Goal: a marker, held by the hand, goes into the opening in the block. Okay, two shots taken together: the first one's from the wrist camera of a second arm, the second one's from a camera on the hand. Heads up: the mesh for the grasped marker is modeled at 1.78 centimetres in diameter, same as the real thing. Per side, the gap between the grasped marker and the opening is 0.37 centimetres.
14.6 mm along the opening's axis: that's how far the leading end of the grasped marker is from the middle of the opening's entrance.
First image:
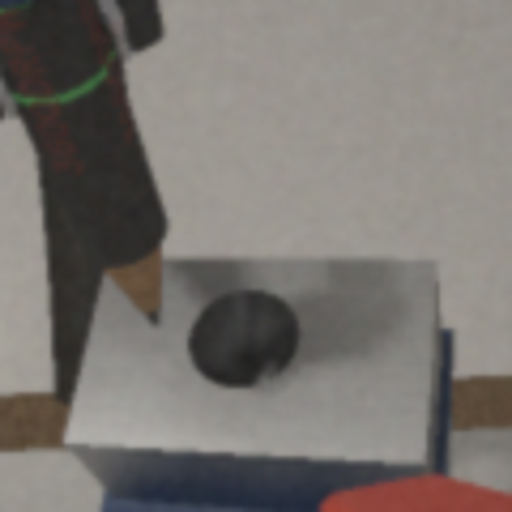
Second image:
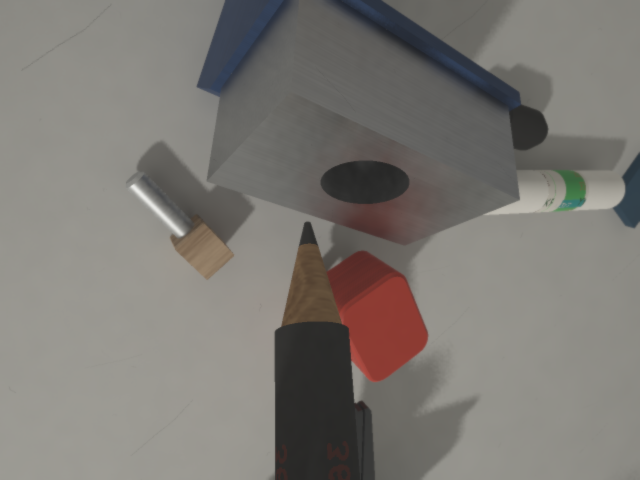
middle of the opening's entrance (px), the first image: (243, 337)
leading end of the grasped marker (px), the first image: (156, 323)
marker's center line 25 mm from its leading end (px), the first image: (127, 246)
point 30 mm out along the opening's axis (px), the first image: (211, 260)
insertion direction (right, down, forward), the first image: [0.34, 0.42, 0.84]
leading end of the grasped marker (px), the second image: (307, 223)
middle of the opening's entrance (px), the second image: (364, 184)
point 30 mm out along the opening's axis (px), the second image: (363, 285)
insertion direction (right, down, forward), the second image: [0.05, -0.93, 0.37]
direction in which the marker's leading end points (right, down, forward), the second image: [-0.05, -0.90, 0.42]
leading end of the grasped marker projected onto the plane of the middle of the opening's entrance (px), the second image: (310, 174)
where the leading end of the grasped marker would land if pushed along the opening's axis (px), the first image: (175, 357)
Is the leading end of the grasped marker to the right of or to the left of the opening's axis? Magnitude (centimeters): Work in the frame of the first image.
left, 1.55 cm
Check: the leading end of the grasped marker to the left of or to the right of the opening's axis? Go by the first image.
left
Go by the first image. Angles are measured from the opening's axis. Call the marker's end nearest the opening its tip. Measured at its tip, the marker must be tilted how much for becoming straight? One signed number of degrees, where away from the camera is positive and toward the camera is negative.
+3°
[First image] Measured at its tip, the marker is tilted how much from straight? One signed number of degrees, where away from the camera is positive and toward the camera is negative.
-3°
